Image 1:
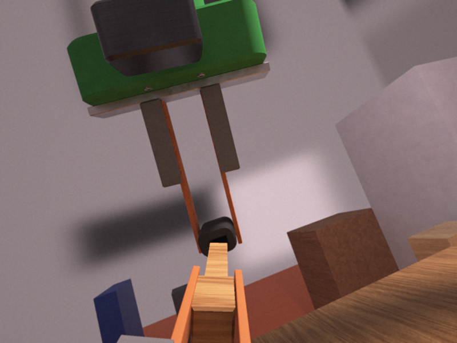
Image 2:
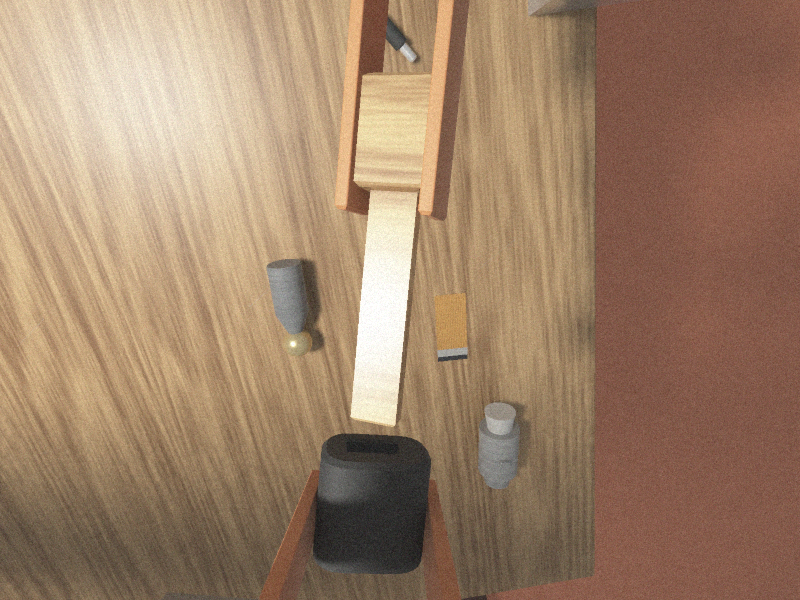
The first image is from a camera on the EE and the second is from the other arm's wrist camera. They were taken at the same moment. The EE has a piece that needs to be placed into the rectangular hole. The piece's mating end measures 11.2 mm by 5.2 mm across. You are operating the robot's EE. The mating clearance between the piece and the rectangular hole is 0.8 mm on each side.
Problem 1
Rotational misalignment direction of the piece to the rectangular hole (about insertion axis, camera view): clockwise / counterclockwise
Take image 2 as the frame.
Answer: clockwise

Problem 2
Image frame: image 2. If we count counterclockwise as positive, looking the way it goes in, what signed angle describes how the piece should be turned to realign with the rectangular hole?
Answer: 21°

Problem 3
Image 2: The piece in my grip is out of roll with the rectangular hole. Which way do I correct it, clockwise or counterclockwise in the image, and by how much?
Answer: Counterclockwise, by 21°.
